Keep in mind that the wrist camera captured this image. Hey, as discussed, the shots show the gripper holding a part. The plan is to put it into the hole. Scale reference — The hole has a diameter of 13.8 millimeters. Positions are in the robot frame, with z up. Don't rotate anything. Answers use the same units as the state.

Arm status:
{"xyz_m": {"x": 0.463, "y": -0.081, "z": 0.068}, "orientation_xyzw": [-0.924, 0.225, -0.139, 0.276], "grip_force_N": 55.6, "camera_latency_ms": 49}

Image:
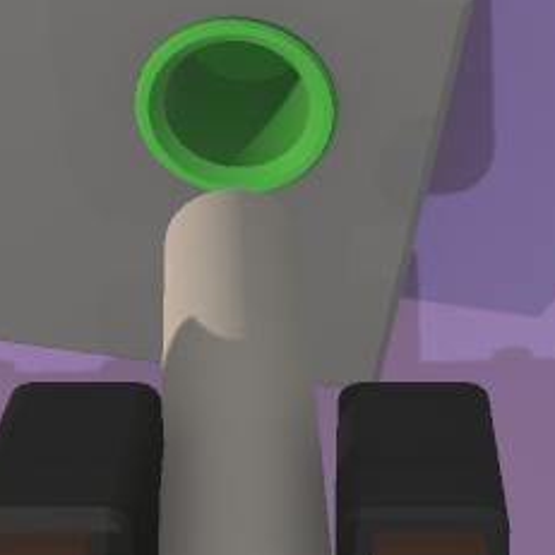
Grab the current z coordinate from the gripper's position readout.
0.068 m
